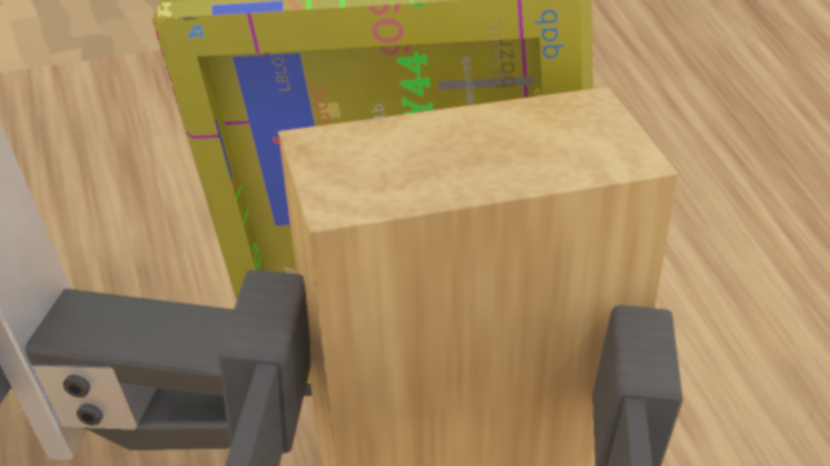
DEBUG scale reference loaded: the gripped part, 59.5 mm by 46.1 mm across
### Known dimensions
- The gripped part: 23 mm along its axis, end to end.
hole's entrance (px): (395, 229)
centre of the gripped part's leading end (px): (449, 280)
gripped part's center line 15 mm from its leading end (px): (478, 343)
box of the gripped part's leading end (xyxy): [278, 86, 608, 441]
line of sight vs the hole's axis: 36°
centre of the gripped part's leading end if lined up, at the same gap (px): (387, 271)
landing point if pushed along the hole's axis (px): (454, 237)

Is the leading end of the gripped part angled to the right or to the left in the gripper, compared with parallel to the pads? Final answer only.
left

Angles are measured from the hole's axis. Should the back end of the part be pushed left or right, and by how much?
Left, 20°

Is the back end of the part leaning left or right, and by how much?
Right, 20°

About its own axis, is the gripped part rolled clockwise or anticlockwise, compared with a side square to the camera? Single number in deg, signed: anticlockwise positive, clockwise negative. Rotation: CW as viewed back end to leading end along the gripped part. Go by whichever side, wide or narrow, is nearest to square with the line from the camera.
-19

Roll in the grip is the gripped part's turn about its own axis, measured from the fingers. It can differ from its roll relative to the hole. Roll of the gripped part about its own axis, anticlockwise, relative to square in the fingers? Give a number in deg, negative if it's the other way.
4

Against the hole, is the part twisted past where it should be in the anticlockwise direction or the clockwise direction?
clockwise

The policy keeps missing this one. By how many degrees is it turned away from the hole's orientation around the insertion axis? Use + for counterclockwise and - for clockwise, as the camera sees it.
-6°
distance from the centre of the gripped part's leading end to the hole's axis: 9.7 mm
